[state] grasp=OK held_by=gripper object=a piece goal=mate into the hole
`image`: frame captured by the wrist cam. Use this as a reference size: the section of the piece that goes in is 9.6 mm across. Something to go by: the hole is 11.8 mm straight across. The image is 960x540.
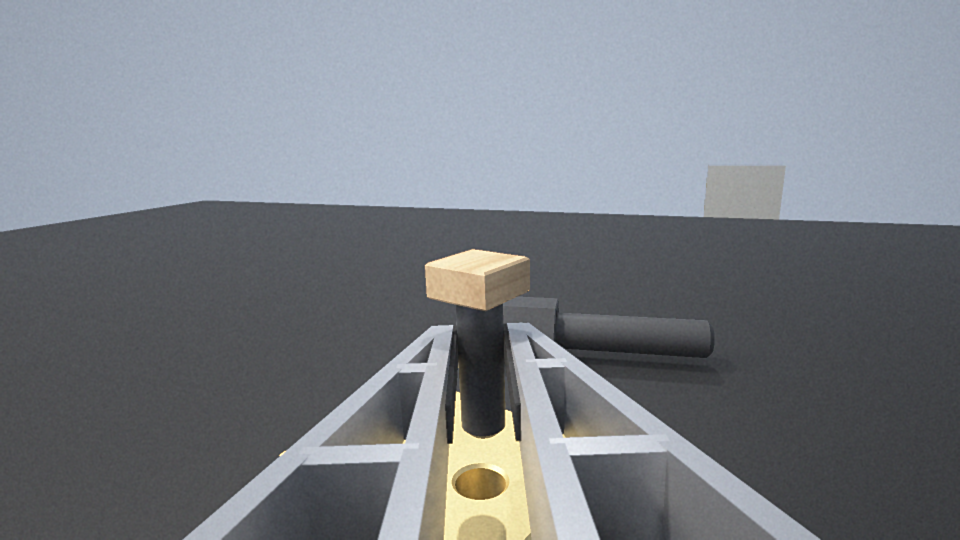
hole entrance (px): [480, 480]
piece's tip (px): [483, 430]
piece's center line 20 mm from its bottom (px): [480, 345]
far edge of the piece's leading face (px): [483, 422]
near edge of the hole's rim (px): [480, 497]
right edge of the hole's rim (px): [505, 480]
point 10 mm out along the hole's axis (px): [479, 442]
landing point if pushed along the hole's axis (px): [484, 489]

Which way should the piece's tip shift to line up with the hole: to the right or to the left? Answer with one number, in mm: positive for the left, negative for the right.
0.9

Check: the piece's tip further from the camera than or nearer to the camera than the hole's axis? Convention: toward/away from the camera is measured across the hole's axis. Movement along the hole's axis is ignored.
nearer

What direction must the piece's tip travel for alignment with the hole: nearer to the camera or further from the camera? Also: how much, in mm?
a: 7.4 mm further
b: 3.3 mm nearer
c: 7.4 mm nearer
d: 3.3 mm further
d

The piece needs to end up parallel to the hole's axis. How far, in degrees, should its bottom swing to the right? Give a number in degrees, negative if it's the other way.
-1
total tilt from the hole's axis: 1°
